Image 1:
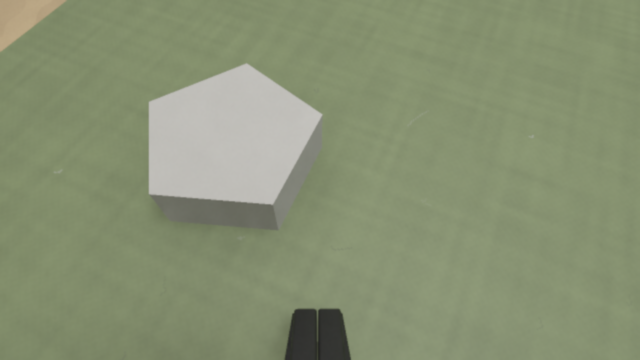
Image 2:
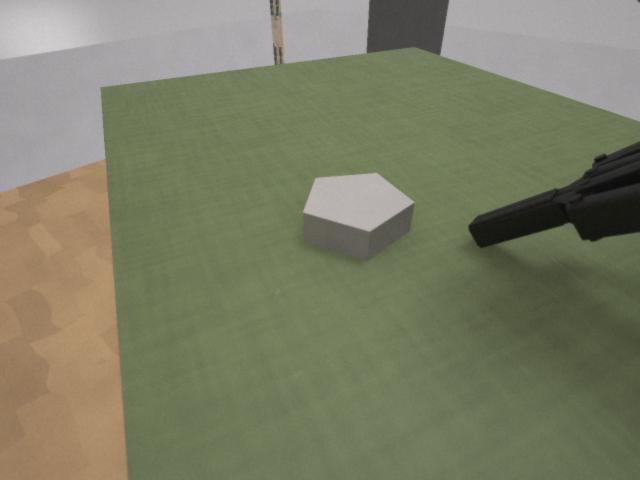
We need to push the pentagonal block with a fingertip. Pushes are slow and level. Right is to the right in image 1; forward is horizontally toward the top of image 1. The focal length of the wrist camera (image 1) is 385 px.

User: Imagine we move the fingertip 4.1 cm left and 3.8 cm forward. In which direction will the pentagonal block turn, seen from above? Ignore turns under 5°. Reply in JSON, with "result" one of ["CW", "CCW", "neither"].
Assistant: {"result": "CW"}
